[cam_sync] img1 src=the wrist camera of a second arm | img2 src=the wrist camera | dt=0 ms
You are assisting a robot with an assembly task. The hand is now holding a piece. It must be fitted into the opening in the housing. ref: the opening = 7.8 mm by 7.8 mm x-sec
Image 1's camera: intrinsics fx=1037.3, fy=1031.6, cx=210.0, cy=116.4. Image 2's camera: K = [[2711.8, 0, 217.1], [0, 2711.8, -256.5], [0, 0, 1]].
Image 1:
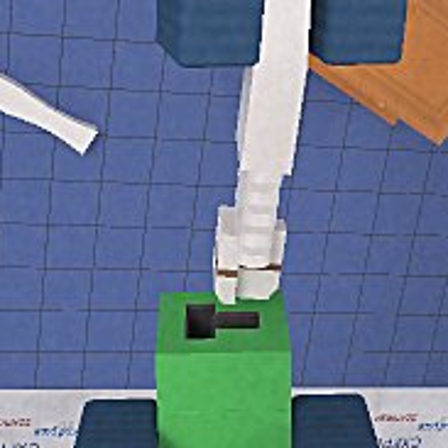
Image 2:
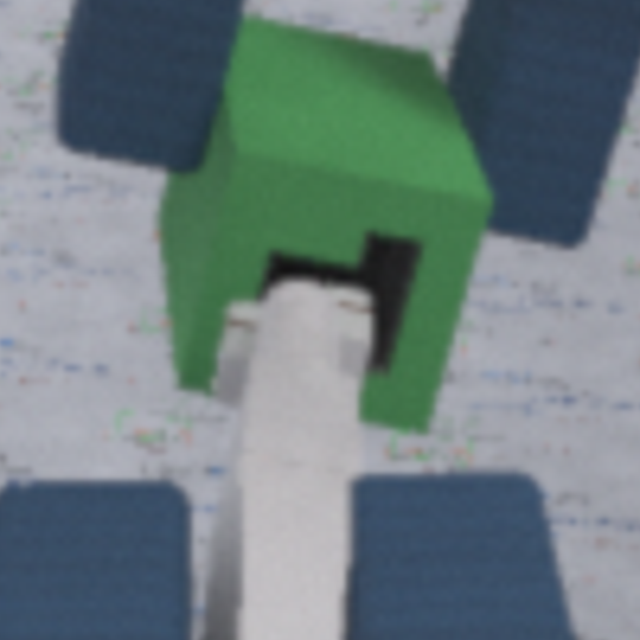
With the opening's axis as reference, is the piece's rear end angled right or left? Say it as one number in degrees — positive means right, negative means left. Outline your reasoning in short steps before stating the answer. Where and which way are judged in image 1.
Tip at (243, 293)
30 mm back along its center line: (276, 49)
If it were straight, that would be at (238, 43)
The difference has a component of 37.3 px right
At about 9.33 px/mm, that's 37.3 / 9.33 = 4.0 mm
Its rear end leans asin(4.0 / 30) = 8° that way, so its tip points left
Answer: 8

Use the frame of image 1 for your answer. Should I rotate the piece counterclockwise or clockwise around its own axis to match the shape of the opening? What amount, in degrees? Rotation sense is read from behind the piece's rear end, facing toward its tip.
clockwise, 2 degrees

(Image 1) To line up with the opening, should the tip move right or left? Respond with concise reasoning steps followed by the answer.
Tip at (243, 293), opening at (222, 320)
Gap along the axis ≈ 2.8 mm
Pushed straight in, it lands at (243, 314)
Its miss has a component of 21.7 px right
Scale that way ≈ 8.56 px/mm
Offset = 21.7 / 8.56 = 2.5 mm
Answer: left

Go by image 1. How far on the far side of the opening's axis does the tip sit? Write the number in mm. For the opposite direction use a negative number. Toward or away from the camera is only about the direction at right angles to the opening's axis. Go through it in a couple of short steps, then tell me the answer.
Image 1: tip at (243, 293), opening at (222, 320)
Image 2: tip at (290, 329), opening at (333, 295)
Let g be the gap along the axis, d the offset away from image 1's camera, and s the offset to the right in image 1
s ≈ 2.5 mm
In image 1 it looks 3.1 mm out along the axis: 0.88 g + 0.47 d - 0.01 s = 3.1
In image 2 it looks 1.2 mm out along the axis: 0.45 g + 0.79 d - 0.42 s = 1.2
Solving: g = 2.9 mm, d = 1.2 mm
Answer: 1.2

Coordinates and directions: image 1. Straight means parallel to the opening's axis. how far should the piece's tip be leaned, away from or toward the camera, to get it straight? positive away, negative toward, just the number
-4°

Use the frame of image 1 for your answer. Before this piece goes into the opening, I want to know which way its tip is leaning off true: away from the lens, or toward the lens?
Away from the lens
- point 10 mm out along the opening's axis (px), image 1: (220, 241)
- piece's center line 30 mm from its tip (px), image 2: (279, 568)
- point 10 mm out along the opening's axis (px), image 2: (354, 378)
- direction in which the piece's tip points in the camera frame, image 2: [0.04, -0.15, 0.99]
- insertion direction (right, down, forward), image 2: [-0.07, -0.24, 0.97]
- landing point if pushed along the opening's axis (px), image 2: (285, 307)
